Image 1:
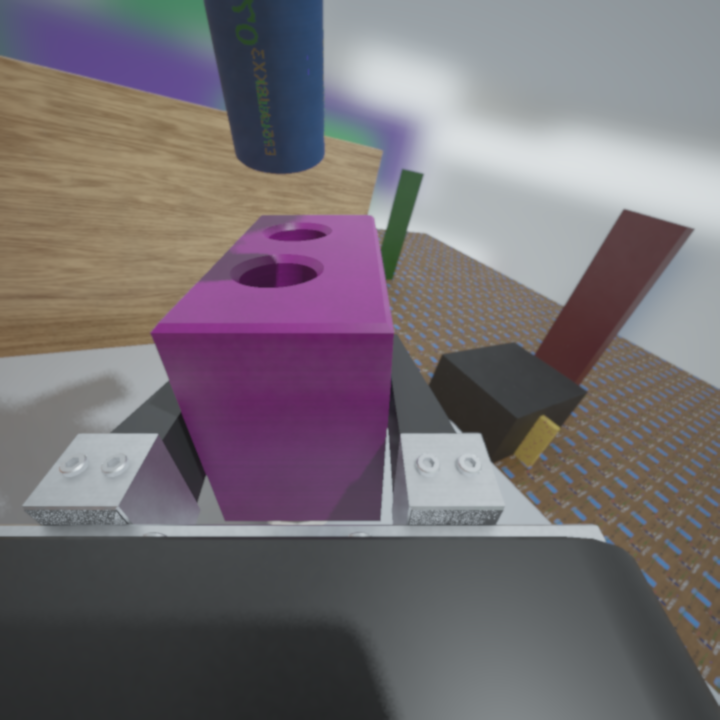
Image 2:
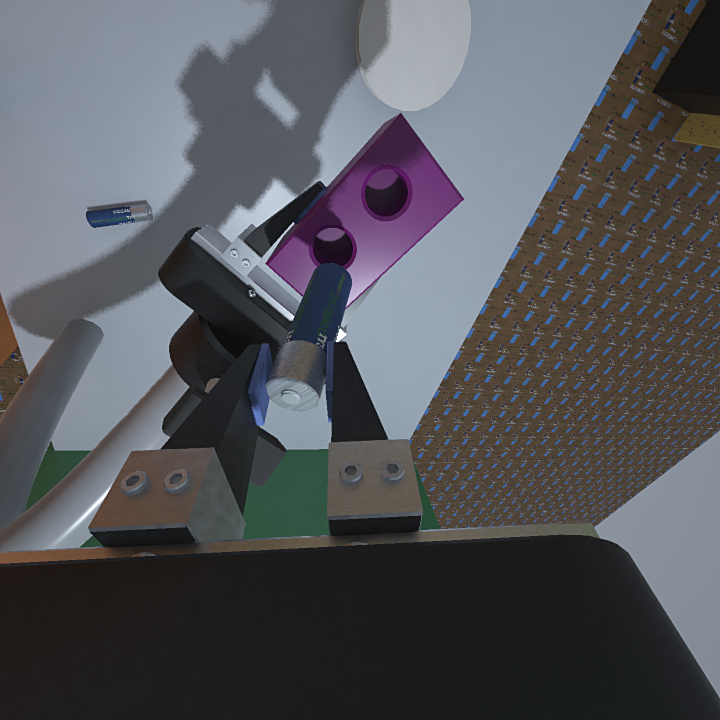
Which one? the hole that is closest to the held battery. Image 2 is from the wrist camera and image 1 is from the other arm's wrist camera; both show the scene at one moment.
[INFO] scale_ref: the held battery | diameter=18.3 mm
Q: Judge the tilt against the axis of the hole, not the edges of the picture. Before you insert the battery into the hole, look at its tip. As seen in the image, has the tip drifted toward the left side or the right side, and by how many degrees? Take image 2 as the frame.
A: The right side, 11.4 degrees
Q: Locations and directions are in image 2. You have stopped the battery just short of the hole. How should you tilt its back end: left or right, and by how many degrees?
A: Right, 11.4°
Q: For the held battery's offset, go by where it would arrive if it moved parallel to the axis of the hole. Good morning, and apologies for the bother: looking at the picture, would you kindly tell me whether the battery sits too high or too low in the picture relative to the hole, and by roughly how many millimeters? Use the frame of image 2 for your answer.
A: Too low, by 7.0 mm
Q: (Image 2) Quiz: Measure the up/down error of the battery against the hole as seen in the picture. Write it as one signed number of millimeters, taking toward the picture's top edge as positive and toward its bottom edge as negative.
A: -7.0 mm
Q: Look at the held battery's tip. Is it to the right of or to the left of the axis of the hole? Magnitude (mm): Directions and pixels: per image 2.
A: 0.1 mm right
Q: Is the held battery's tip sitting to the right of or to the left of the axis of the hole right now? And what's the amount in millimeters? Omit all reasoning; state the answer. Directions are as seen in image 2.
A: 0.1 mm right
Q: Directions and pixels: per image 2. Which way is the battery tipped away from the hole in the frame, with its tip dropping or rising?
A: rising
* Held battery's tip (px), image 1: (280, 153)
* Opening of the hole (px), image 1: (277, 269)
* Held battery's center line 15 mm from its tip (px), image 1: (271, 62)
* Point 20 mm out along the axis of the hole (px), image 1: (266, 185)
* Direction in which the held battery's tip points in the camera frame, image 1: [-0.07, 0.58, 0.81]
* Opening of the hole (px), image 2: (332, 249)
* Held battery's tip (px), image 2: (332, 280)
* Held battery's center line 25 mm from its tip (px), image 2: (319, 316)
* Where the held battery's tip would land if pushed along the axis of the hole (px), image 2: (333, 263)
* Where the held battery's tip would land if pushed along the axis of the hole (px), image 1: (294, 276)
